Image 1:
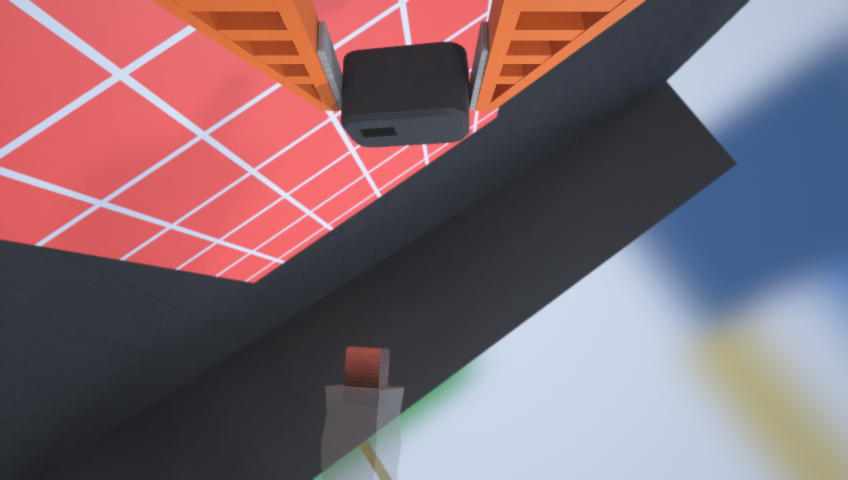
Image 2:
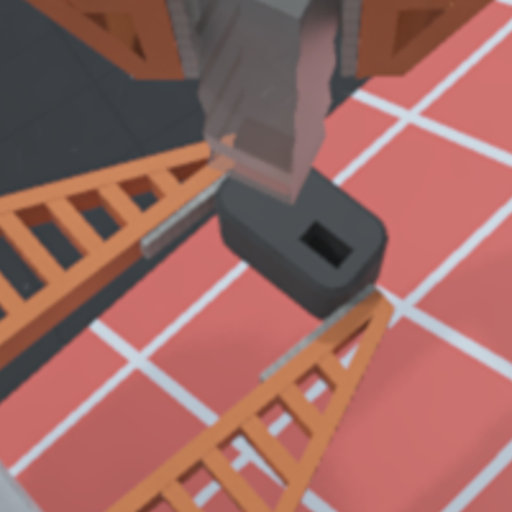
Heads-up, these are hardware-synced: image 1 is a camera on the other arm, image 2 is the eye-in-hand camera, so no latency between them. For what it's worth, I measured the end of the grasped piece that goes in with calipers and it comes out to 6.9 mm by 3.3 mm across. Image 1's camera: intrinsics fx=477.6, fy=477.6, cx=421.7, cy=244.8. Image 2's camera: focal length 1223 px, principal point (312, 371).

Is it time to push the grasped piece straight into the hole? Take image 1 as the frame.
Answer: Not yet. Twist the grasped piece 14 degrees clockwise, as seen from its back end. Move the grasped piece 0.8 mm right and 11.0 mm farther from the camera. Then guide it straight in.

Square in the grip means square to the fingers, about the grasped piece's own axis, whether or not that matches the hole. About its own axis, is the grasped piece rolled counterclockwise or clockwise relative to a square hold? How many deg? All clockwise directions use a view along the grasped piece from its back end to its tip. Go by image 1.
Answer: Clockwise, 26 degrees
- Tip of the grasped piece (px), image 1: (368, 347)
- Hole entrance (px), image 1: (378, 132)
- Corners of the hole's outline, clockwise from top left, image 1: (358, 129), (393, 126), (397, 135), (363, 137)
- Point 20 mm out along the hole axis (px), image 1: (375, 221)
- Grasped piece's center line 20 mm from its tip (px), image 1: (360, 468)
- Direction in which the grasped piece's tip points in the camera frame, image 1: [0.04, -0.98, 0.21]
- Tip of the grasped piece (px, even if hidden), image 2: (267, 172)
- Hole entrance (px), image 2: (326, 244)
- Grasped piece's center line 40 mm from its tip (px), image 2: (267, 5)
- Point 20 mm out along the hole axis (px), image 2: (331, 197)
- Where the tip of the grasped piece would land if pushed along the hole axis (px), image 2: (271, 287)
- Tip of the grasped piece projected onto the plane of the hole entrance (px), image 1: (374, 108)
